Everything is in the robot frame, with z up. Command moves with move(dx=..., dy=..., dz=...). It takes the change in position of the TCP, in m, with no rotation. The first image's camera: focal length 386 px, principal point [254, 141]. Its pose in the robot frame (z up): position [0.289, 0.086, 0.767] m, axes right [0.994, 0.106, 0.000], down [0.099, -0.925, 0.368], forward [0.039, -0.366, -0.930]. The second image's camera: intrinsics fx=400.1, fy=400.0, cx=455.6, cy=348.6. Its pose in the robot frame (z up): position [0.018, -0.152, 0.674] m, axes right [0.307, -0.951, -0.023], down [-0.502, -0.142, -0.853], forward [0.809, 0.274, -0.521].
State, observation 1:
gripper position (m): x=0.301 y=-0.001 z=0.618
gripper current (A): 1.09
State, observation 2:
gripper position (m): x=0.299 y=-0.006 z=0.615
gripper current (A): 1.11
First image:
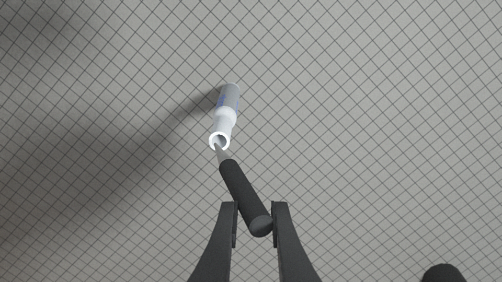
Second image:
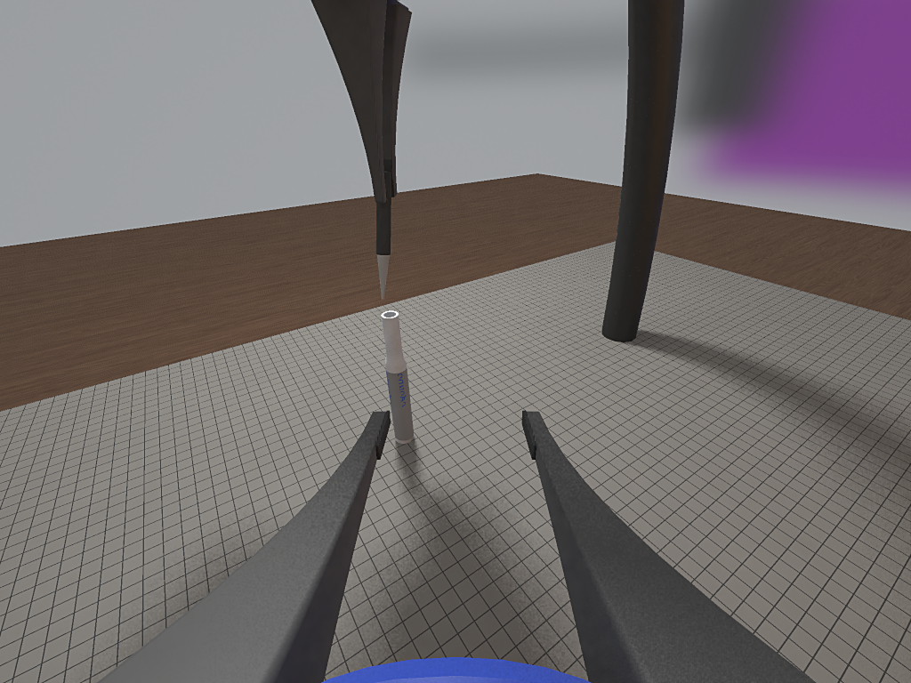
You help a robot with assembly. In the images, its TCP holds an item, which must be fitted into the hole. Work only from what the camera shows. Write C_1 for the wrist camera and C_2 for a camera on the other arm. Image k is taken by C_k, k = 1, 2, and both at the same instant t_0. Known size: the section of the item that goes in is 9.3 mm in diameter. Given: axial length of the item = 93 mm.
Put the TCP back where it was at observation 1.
move(dx=0.002, dy=0.005, dz=0.003)

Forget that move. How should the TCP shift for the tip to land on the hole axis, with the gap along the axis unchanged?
move(dx=0.002, dy=-0.004, dz=0.000)

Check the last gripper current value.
1.11 A

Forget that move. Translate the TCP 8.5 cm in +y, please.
move(dx=0.000, dy=0.085, dz=0.000)
